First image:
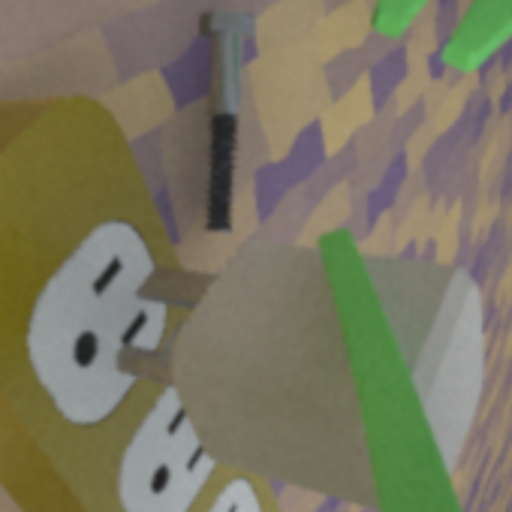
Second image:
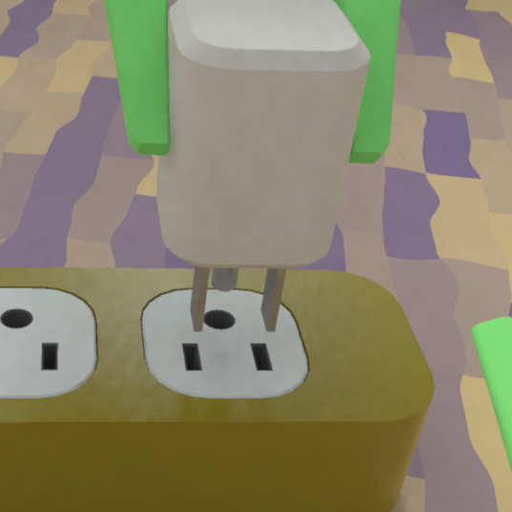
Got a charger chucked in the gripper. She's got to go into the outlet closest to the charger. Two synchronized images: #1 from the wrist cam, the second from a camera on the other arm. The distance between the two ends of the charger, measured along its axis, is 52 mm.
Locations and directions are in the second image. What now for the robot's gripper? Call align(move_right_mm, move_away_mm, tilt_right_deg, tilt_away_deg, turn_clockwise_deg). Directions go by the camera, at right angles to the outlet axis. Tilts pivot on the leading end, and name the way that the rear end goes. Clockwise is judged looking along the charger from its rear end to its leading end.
align(0.0, 0.0, 0, 0, 0)
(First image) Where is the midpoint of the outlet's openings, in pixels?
(105, 324)
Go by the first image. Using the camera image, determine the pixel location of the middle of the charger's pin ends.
(142, 331)
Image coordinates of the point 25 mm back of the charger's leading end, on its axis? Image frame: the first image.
(277, 360)
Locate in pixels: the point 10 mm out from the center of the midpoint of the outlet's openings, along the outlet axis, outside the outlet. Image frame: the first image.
(152, 334)
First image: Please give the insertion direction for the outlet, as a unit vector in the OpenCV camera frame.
[-0.72, -0.14, 0.68]
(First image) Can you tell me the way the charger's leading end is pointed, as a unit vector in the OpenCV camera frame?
[-0.71, -0.14, 0.68]
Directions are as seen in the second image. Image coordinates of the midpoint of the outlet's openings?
(223, 338)
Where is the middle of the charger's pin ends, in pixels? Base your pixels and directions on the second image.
(227, 304)
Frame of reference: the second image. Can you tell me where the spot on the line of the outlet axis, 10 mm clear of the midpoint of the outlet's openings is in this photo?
(229, 295)
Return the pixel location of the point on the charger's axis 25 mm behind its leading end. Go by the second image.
(244, 181)
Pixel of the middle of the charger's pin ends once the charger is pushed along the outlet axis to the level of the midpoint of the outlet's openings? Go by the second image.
(223, 338)
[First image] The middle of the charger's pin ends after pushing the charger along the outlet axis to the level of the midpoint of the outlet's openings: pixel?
(105, 324)
